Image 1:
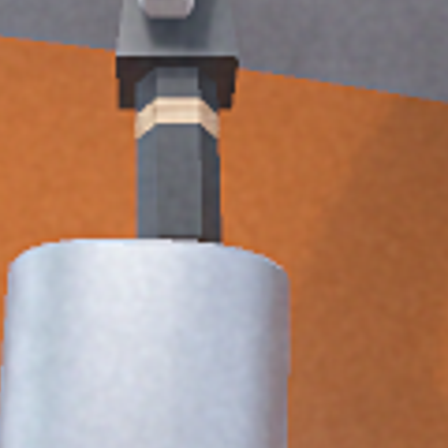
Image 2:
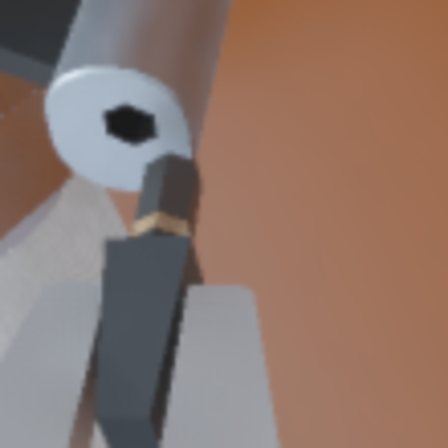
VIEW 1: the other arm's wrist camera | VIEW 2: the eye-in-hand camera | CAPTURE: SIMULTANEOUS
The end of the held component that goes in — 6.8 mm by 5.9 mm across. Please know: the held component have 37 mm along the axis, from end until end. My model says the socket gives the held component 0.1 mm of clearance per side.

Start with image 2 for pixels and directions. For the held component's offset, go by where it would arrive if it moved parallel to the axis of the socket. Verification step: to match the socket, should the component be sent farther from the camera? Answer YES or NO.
NO
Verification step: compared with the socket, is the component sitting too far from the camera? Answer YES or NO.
YES
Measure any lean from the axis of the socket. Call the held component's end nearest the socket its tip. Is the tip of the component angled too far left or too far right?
Too far left
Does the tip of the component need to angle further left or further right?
Further right
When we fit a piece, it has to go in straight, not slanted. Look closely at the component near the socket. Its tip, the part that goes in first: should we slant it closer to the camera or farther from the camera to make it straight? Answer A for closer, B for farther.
A
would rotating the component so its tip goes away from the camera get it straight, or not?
no
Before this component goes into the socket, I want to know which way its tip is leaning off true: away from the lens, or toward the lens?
Away from the lens
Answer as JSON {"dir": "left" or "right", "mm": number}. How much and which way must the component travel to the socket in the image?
{"dir": "left", "mm": 6.3}
